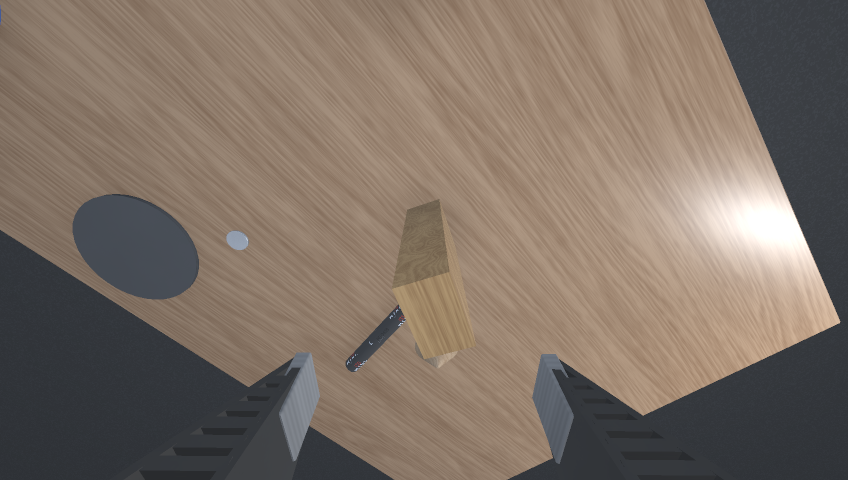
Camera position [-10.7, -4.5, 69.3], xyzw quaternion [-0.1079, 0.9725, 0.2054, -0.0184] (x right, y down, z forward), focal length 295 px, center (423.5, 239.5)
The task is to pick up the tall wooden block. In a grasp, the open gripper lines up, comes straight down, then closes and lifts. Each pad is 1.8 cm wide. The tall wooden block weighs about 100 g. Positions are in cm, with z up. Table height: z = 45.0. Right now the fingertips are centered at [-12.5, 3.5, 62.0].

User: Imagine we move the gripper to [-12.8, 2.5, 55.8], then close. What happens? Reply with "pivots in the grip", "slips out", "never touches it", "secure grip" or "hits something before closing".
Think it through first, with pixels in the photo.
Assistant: Open fingertips: [364, 264] and [507, 264]
Their height above the table: 10.8 cm
Way in: clear.
The fingers overlap it by 1.5 cm from their tips.
Width at the pads: 3.2 cm
Once gripped, the pads press on it about 5° from head-on.
Weight: about 100 g
Center of mass: [433, 261], 2.1 cm horizontally from the middle of where it's gripped
The pads can hold that.
Answer: secure grip

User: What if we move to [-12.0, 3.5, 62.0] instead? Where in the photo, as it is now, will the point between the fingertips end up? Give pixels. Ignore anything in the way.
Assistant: [411, 372]

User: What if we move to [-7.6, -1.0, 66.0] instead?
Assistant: [156, 325]

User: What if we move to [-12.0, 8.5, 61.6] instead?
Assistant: [388, 450]

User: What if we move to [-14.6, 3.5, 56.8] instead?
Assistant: [467, 297]

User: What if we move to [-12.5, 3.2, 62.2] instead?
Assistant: [427, 372]

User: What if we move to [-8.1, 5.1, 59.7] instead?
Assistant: [315, 340]

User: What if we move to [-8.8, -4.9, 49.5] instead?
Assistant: [397, 95]

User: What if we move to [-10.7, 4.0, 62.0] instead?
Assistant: [372, 378]
